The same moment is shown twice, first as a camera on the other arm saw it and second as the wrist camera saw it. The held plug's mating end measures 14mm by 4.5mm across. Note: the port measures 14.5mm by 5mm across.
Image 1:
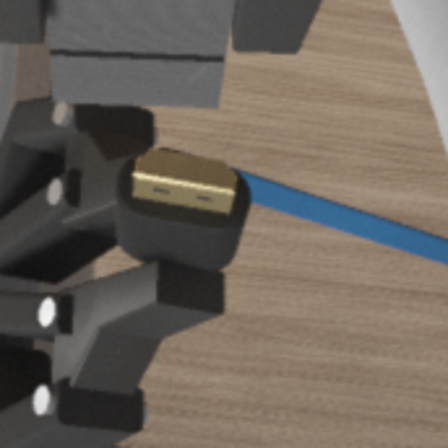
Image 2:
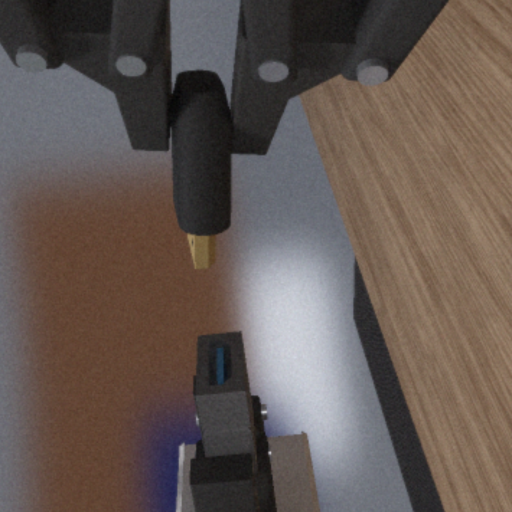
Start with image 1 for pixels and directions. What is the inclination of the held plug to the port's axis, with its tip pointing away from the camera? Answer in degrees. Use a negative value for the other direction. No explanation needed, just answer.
-7.7
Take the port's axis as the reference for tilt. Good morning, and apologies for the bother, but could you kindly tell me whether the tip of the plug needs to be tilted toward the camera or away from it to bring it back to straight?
Away
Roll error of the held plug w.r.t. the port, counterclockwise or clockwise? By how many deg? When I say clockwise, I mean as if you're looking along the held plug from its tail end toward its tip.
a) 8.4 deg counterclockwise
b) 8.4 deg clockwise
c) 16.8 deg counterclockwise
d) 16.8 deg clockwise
a
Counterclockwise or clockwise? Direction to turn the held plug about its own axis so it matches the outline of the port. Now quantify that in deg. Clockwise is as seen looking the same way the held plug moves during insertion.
clockwise, 8.4 deg
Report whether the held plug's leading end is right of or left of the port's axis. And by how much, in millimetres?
right, 7.4 mm
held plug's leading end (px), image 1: (186, 169)
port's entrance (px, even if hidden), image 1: (137, 69)
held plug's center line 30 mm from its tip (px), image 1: (177, 234)
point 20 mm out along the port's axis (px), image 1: (133, 150)
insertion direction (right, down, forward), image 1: [0.01, -0.48, -0.88]
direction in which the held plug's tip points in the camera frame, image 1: [0.00, -0.36, -0.93]
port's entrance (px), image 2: (219, 361)
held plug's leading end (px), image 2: (201, 251)
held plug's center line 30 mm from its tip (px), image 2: (200, 115)
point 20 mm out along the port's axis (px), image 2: (206, 285)
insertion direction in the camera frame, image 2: [0.14, 0.87, 0.46]
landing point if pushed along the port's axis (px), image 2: (216, 340)
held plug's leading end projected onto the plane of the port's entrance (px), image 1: (198, 76)
